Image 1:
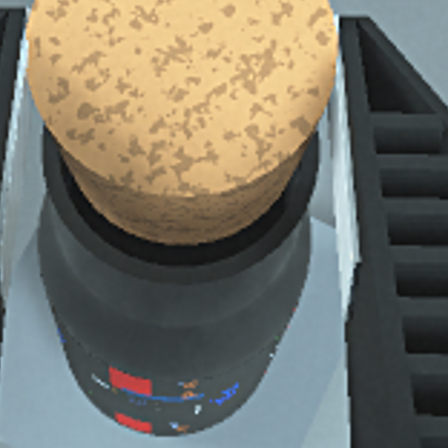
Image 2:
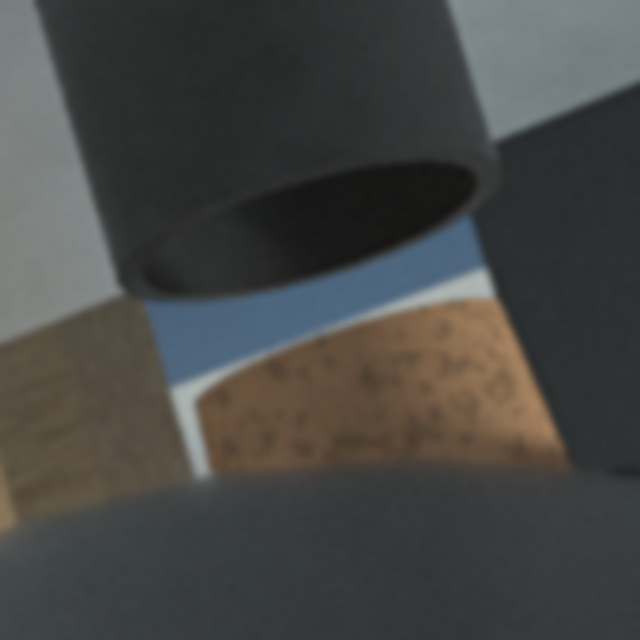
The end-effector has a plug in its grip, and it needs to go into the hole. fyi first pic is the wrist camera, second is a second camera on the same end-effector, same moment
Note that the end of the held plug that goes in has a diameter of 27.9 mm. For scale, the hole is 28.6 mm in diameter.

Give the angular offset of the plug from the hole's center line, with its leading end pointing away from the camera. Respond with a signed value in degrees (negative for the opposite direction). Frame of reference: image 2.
-1
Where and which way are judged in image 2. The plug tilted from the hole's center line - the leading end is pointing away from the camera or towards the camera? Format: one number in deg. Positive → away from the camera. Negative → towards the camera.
-1
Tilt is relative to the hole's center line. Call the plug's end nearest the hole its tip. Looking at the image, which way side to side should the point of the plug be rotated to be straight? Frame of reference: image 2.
Right
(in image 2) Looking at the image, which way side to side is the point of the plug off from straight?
Left
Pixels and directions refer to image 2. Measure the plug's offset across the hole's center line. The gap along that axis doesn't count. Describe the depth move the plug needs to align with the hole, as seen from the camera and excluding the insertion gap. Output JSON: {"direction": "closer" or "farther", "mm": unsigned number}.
{"direction": "farther", "mm": 1.4}
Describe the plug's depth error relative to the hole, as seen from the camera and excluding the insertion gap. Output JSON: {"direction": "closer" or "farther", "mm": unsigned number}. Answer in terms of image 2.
{"direction": "closer", "mm": 1.4}
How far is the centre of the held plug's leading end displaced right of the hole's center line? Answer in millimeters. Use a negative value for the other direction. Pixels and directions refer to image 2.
-0.2
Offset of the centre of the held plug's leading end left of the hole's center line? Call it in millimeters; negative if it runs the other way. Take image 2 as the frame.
0.2
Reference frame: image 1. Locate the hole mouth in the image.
[180, 145]
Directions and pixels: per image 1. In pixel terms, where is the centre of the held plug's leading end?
[182, 129]
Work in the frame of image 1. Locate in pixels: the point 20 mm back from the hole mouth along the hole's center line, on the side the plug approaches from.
[184, 89]
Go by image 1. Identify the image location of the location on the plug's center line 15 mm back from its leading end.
[181, 81]
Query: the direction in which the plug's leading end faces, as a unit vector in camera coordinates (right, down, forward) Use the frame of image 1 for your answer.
[0.01, 0.43, 0.90]
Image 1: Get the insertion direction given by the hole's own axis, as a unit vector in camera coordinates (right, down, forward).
[-0.02, 0.42, 0.91]
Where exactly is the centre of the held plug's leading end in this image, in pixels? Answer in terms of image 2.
[347, 357]
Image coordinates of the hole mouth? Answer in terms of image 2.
[312, 233]
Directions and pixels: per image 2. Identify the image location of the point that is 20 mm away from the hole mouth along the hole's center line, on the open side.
[383, 465]
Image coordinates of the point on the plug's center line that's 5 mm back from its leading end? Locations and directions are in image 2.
[367, 415]
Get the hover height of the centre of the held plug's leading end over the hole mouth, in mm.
10.9
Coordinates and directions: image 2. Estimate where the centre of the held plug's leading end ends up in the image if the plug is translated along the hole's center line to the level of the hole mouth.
[308, 229]
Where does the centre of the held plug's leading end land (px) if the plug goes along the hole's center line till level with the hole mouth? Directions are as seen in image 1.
[180, 157]
